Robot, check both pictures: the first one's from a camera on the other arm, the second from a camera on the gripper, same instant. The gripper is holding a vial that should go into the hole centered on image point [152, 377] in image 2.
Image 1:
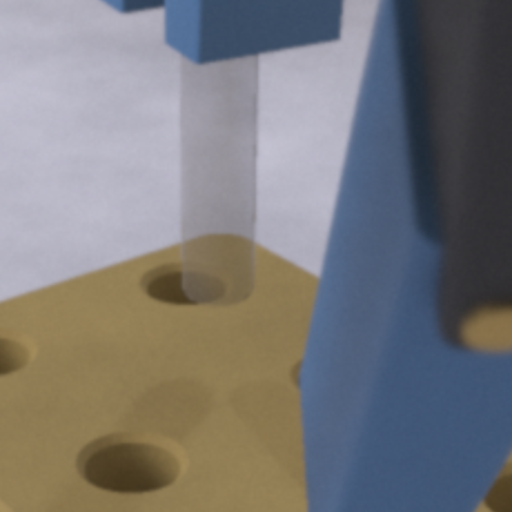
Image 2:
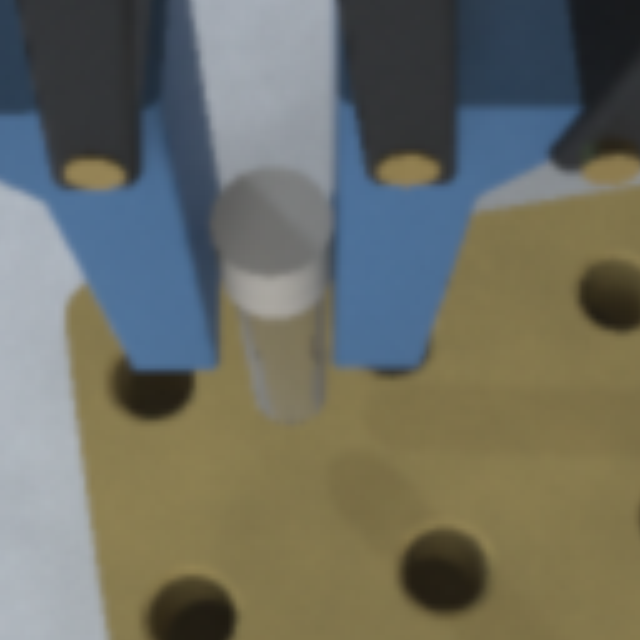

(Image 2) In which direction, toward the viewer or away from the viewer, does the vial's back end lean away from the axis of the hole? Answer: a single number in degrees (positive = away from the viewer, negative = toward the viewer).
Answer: -0.2

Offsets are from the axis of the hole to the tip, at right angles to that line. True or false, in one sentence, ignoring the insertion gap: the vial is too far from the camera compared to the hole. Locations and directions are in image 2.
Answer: False, it is not too far from the camera.

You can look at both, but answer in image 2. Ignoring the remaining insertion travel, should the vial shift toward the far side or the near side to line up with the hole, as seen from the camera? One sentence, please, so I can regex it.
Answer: It should shift toward the far side.
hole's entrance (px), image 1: [186, 283]
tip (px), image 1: [218, 291]
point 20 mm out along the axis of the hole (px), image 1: [187, 167]
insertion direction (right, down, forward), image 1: [0.01, 0.84, 0.55]
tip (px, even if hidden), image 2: [290, 391]
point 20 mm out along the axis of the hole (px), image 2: [134, 329]
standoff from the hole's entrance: 9.7 mm
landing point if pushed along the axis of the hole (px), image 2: [292, 412]
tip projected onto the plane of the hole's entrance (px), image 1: [217, 349]
